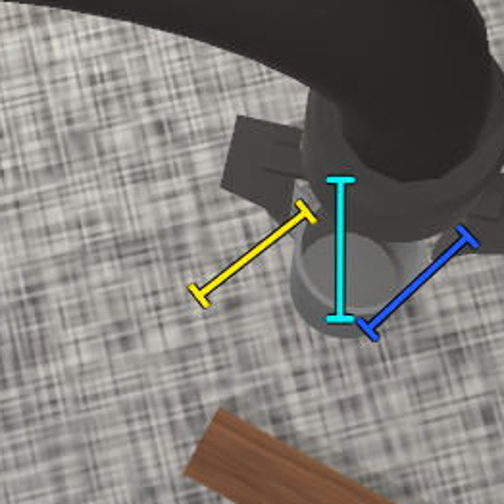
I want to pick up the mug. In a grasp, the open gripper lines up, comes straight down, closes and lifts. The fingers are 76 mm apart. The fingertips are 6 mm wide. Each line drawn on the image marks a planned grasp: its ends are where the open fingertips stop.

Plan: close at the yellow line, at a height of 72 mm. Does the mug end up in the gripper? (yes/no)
no
